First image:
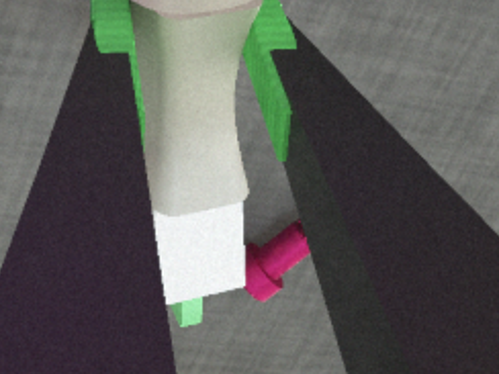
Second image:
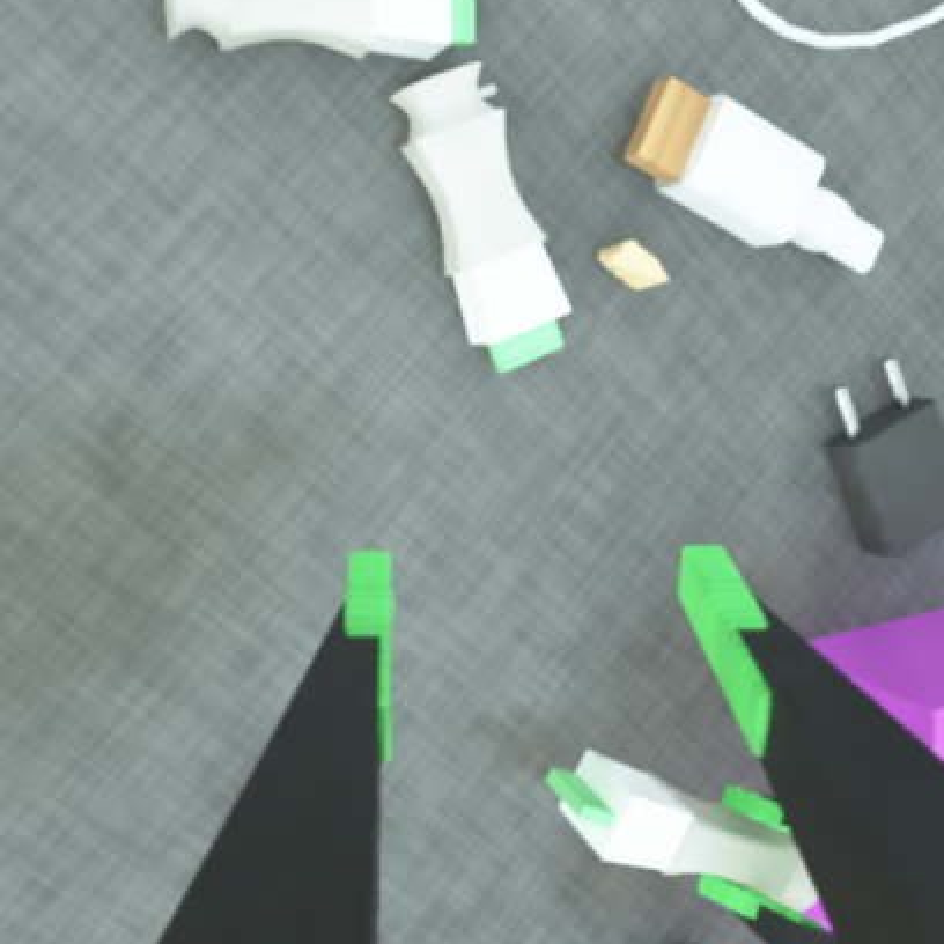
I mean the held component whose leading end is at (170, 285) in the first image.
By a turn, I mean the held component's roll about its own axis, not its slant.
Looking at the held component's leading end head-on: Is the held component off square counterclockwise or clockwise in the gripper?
Clockwise

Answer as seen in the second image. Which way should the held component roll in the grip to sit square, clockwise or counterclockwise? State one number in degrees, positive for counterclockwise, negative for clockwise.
15

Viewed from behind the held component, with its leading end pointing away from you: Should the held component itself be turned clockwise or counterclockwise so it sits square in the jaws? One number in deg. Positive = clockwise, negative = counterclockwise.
15
